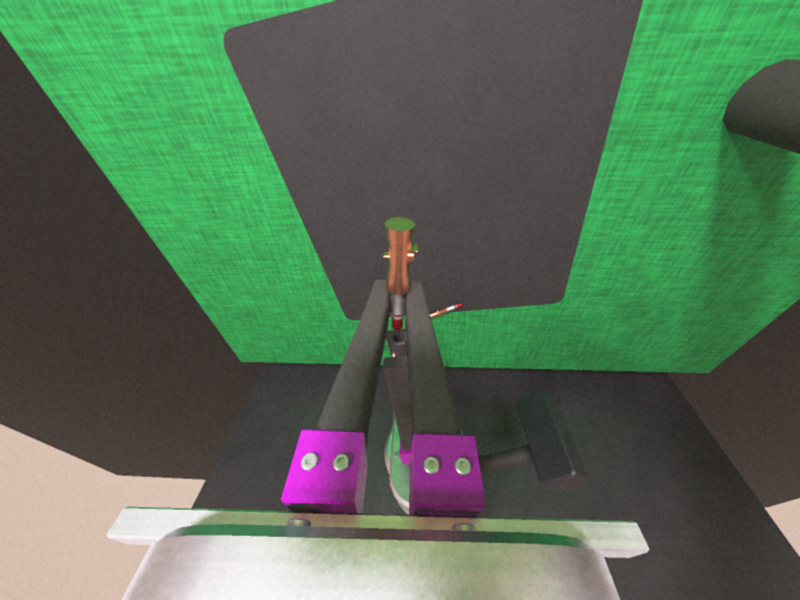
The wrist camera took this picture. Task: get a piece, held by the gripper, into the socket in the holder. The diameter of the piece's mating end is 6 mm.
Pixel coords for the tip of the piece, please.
(397, 326)
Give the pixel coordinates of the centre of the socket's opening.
(399, 337)
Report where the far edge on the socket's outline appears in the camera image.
(398, 333)
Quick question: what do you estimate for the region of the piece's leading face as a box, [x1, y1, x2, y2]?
[391, 322, 402, 330]
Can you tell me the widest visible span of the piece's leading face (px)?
11
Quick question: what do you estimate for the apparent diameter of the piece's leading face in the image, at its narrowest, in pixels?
8
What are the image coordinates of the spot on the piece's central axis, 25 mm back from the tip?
(398, 289)
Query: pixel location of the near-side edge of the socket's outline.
(400, 341)
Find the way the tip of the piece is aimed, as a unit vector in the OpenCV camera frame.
[-0.04, 0.76, 0.65]
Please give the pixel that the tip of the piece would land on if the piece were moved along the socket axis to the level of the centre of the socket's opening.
(399, 334)
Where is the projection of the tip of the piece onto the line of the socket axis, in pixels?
(396, 329)
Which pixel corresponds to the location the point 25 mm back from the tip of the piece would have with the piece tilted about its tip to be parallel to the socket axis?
(388, 289)
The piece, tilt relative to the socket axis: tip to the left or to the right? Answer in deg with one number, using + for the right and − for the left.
-11
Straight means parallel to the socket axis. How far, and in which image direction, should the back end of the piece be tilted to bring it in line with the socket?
11° to the left
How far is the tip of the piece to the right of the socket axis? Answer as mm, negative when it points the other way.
0
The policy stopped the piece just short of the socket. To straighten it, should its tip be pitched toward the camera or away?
Its tip should be pitched toward the camera.
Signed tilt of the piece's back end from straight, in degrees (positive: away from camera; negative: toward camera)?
-3°
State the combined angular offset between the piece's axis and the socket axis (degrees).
11
